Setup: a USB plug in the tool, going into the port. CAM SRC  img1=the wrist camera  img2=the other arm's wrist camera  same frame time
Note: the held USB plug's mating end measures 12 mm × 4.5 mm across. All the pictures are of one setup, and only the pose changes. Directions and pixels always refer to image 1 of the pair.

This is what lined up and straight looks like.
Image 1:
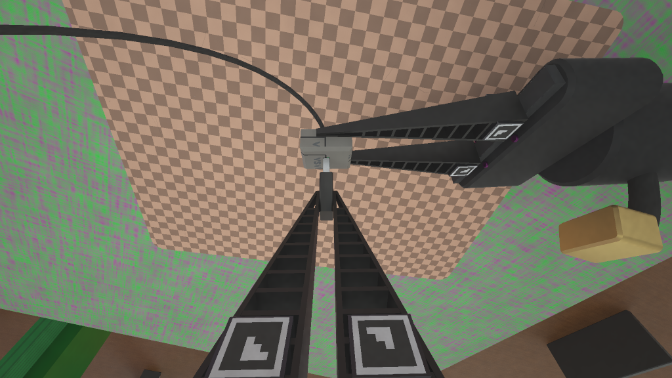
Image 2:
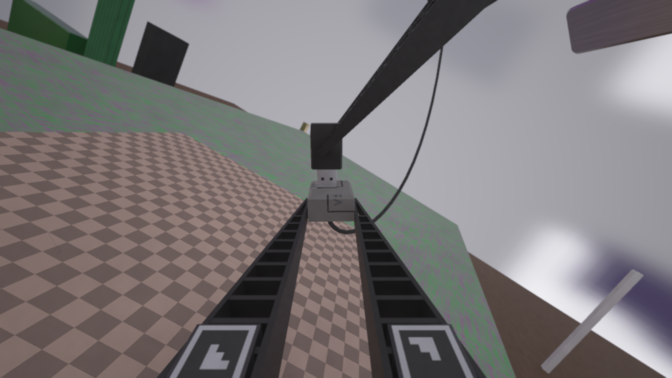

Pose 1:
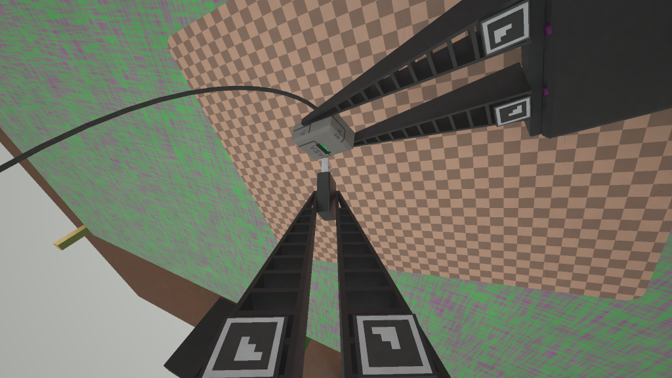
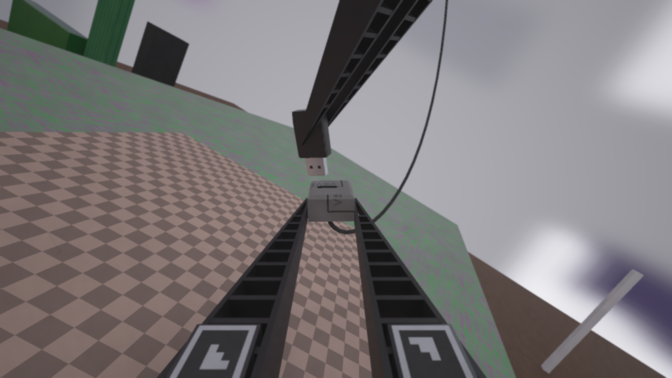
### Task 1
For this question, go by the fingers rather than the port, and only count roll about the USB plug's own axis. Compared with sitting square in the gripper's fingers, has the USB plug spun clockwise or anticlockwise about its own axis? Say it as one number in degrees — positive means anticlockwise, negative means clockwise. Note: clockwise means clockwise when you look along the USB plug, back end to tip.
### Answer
14

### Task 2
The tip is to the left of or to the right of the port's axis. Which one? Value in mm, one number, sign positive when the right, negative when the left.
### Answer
3.9
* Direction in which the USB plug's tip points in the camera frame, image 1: [-0.02, -0.91, 0.42]

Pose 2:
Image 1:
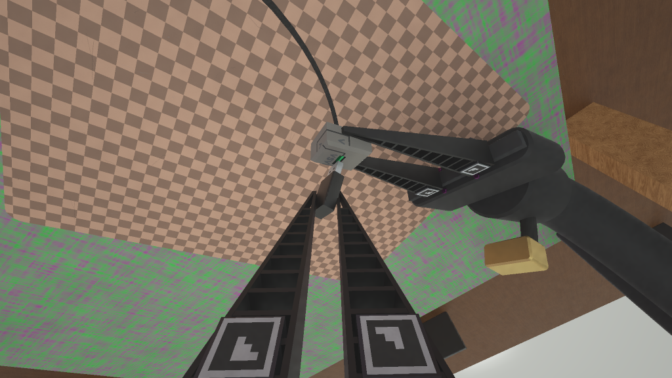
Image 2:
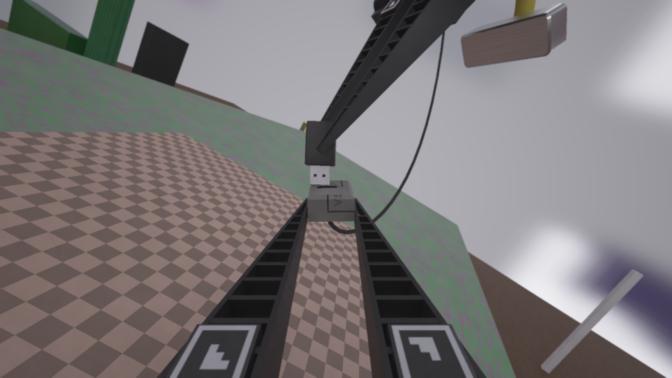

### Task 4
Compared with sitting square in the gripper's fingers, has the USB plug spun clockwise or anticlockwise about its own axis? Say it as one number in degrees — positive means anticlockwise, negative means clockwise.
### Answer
-31

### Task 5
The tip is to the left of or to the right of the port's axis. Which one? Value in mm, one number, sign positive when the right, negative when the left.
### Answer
-1.6
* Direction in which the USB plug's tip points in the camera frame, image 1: [0.24, -0.79, 0.56]

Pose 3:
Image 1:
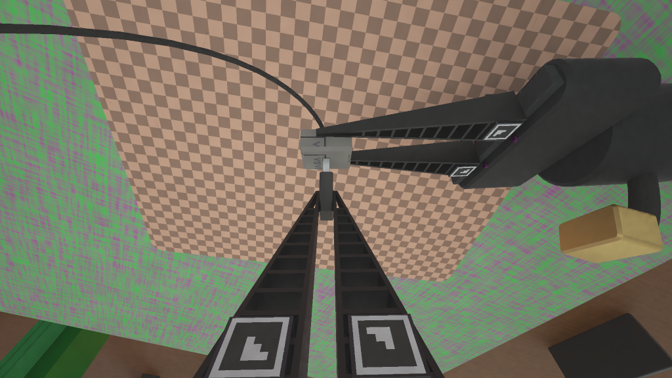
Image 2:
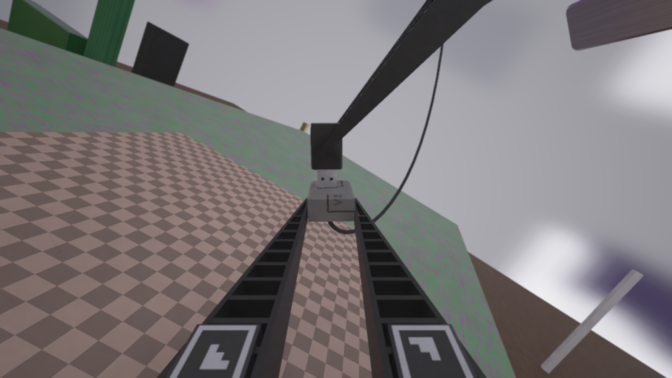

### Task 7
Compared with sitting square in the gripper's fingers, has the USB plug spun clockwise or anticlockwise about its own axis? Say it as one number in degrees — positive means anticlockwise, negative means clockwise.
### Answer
0

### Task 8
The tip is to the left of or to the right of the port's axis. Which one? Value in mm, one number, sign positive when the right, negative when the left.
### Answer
0.1
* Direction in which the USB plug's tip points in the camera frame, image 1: [-0.01, -0.90, 0.43]

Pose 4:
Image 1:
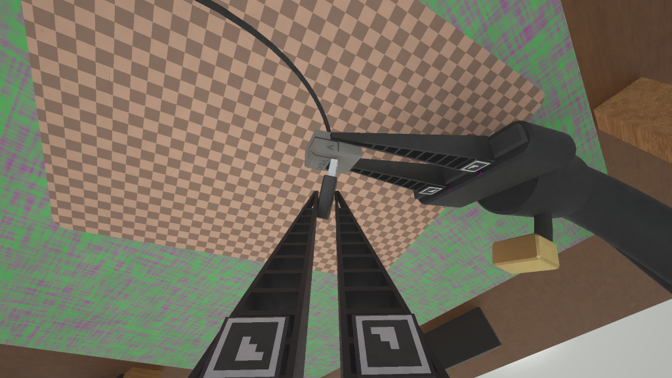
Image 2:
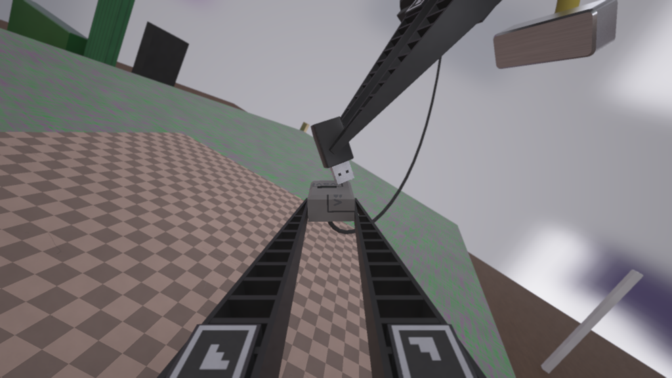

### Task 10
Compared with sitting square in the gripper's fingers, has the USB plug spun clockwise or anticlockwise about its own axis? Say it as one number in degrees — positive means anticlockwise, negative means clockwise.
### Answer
2

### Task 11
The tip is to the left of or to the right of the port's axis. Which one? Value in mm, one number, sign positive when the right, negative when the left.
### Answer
2.6
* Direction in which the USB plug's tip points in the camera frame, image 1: [0.21, -0.97, 0.15]
